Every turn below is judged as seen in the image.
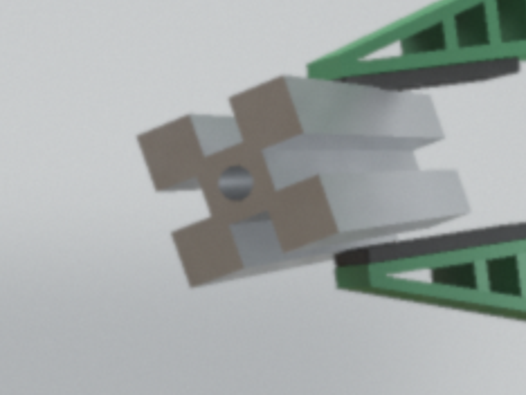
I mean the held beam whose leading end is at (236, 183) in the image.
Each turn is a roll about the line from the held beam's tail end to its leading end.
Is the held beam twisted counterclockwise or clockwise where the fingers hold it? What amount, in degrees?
12 degrees counterclockwise
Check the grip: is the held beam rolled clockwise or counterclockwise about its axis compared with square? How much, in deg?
12 degrees counterclockwise
